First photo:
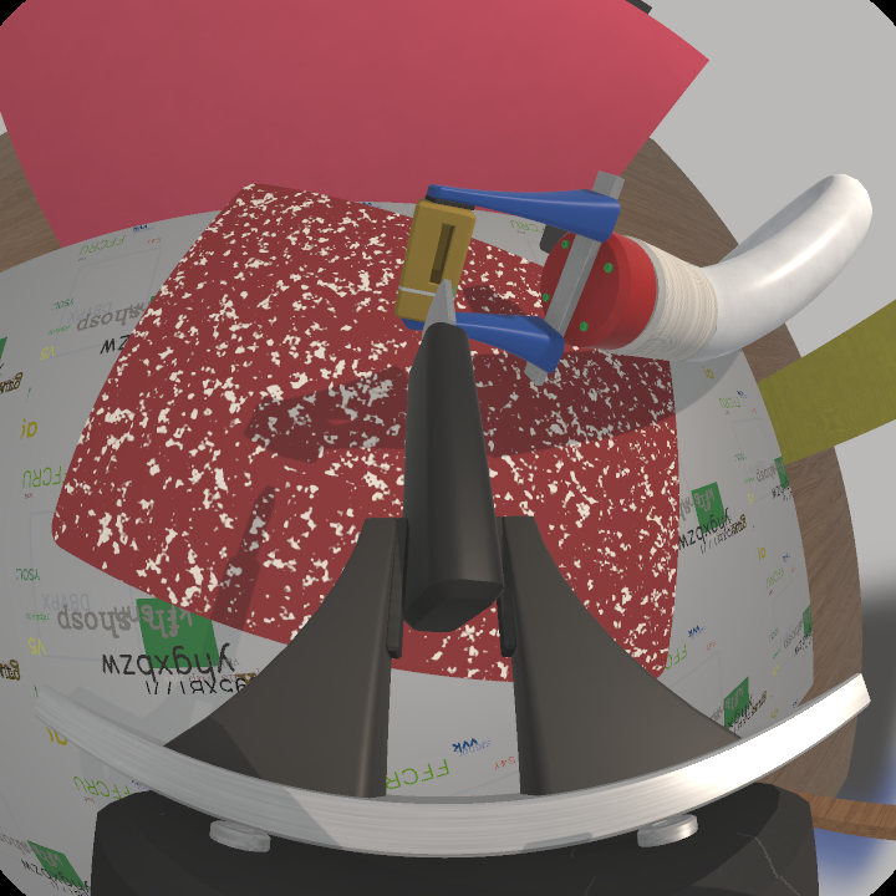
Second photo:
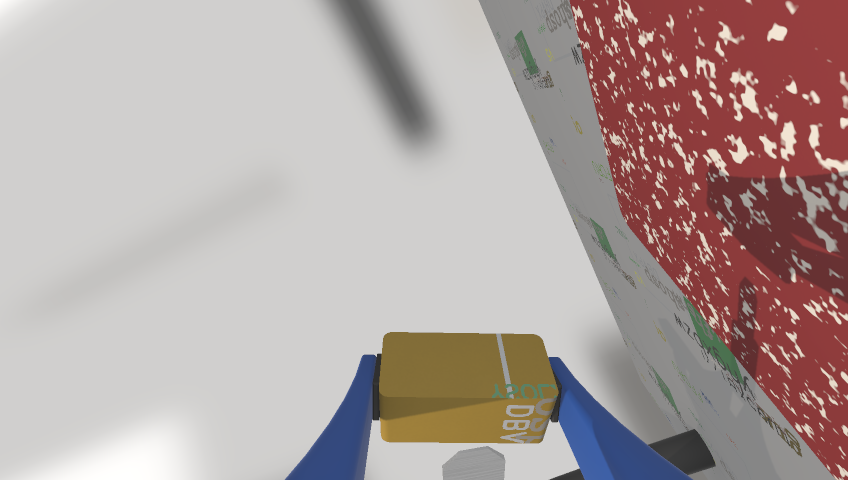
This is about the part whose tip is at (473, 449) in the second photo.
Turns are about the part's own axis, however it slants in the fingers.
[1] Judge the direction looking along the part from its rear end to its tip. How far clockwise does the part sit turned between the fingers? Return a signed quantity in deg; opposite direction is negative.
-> 22
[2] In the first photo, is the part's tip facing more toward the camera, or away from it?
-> away
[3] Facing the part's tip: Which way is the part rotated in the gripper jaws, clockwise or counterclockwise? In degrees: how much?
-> 22° counterclockwise
